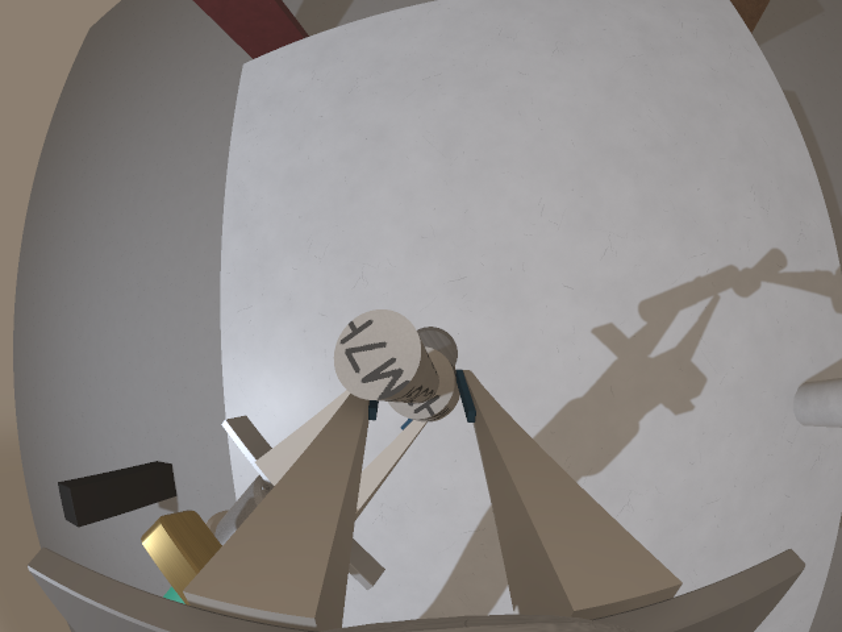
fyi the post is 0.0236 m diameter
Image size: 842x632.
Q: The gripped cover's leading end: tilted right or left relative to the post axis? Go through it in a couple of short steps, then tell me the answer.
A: Leading end at x=427, y=388
50 mm back along its center line: x=386, y=360
If it were straight, that would be at x=422, y=381
The difference has a component of 36.8 px left
At about 3.43 px/mm, that's 36.8 / 3.43 = 10.7 mm
Its rear end leans asin(10.7 / 50) = 12° that way, so its leading end points right
Answer: Right
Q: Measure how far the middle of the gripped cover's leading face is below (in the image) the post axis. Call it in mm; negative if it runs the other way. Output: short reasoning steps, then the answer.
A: Leading end at x=427, y=388, post at x=430, y=353
Gap along the axis ≈ 3.5 mm
Pushed straight on, it lands at x=428, y=388
Its miss has a component of 35.9 px down in the image
Scale that way ≈ 2.35 px/mm
Offset = 35.9 / 2.35 = 15.3 mm
Answer: 15.3
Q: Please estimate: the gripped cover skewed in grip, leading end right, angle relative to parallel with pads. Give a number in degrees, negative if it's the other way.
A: 18
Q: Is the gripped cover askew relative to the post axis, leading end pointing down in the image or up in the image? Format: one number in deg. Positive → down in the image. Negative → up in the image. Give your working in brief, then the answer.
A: Leading end at x=427, y=388
50 mm back along its center line: x=386, y=360
If it were straight, that would be at x=422, y=381
The difference has a component of 21.3 px up in the image
At about 3.43 px/mm, that's 21.3 / 3.43 = 6.2 mm
Its rear end leans asin(6.2 / 50) = 7° that way, so its leading end points down in the image
Answer: 7
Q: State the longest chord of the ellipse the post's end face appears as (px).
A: 46
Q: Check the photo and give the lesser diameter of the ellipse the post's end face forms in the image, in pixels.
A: 45
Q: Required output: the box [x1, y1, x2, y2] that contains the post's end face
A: [407, 330, 453, 375]
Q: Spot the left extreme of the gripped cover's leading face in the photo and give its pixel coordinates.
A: x=395, y=389
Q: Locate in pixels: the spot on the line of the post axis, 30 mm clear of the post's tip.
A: x=428, y=341
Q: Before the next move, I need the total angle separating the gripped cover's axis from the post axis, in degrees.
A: 14
